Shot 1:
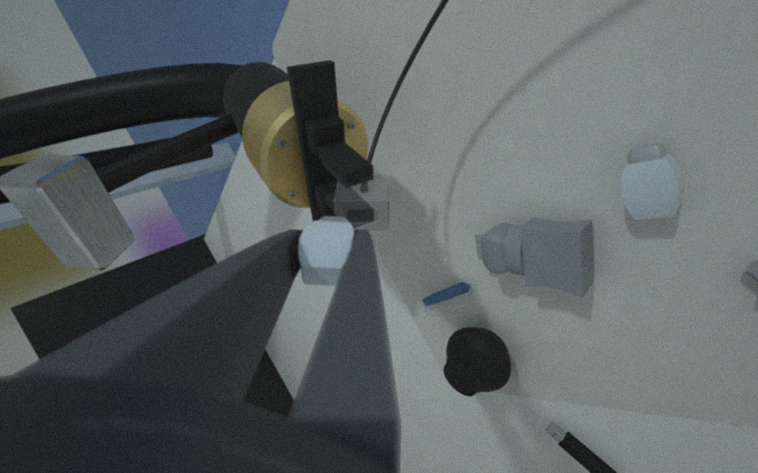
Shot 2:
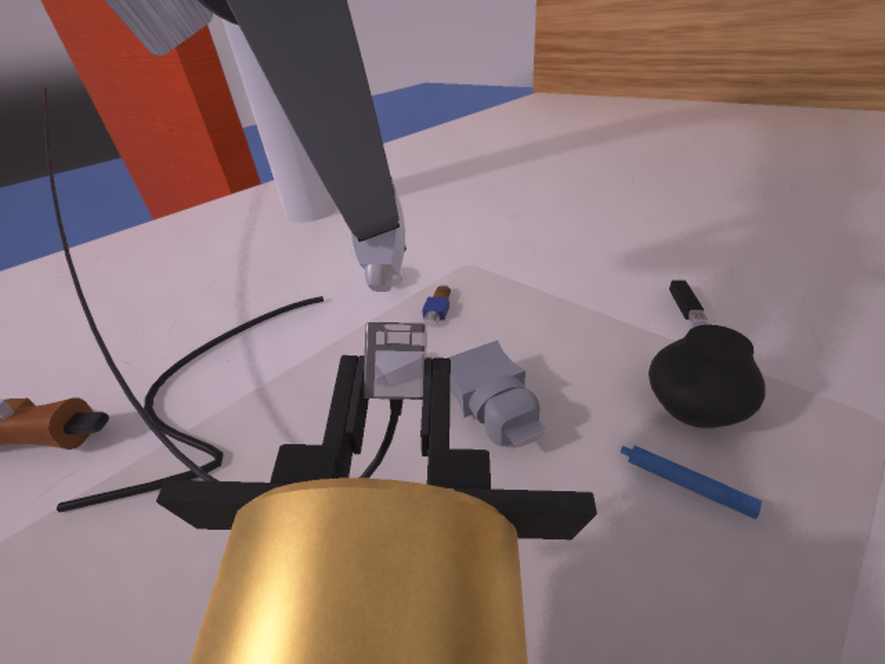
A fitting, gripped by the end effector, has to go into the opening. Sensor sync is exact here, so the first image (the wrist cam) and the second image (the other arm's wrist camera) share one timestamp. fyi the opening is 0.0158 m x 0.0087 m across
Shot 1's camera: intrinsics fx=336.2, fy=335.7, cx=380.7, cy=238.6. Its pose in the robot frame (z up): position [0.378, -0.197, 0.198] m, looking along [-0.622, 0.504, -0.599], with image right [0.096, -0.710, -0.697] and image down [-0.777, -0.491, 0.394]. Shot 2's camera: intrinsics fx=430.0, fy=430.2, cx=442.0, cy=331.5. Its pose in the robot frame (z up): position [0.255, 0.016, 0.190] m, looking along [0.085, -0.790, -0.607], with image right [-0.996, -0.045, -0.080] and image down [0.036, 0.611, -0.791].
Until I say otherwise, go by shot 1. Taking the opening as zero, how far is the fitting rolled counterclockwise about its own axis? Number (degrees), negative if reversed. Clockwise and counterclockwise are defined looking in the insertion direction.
-3
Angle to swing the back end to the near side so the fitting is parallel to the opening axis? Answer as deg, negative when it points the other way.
-1
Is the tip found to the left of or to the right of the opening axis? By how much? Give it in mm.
12.4 mm left
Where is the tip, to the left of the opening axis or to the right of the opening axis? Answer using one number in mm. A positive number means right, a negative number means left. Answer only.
-12.4
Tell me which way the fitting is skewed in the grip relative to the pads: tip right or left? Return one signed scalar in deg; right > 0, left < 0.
2
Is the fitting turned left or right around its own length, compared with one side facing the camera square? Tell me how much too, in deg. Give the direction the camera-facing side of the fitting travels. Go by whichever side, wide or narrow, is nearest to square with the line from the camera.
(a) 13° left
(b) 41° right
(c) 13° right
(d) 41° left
a
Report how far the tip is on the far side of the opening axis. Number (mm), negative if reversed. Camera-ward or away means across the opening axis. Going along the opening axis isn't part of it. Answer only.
-3.8
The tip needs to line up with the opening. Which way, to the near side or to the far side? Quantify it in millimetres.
3.8 mm to the far side
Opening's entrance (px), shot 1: (362, 216)
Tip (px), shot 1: (334, 221)
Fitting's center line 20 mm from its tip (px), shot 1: (328, 251)
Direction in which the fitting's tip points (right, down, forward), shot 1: [0.03, -0.64, 0.77]
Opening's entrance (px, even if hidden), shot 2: (398, 327)
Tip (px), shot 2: (379, 288)
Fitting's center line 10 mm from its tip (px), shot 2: (379, 258)
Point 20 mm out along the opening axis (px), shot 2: (400, 271)
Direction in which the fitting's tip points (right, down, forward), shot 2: [0.00, 1.00, -0.09]
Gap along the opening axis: 11.2 mm
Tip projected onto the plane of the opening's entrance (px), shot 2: (377, 322)
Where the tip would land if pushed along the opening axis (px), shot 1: (337, 207)
